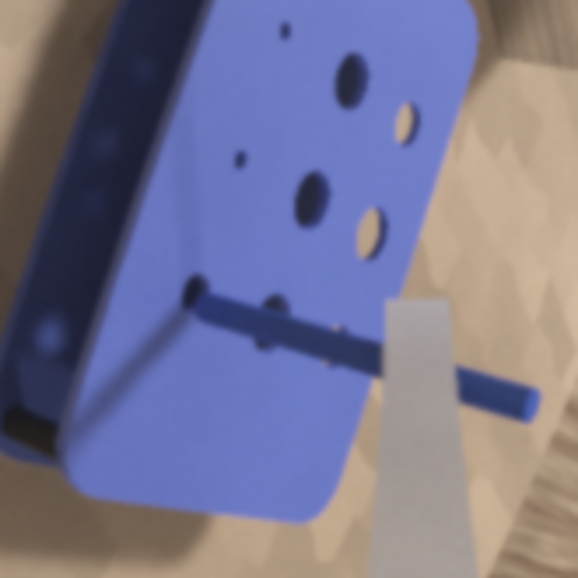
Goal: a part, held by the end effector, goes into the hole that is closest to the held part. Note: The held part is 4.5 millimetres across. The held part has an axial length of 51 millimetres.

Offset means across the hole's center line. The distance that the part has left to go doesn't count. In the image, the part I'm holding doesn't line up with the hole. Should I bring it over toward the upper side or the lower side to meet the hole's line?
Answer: upper
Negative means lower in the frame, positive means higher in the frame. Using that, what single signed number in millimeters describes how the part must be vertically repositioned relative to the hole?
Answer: +1.3 mm
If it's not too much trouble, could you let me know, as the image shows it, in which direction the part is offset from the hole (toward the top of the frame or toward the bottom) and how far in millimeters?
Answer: Toward the bottom of the frame, 1.3 mm
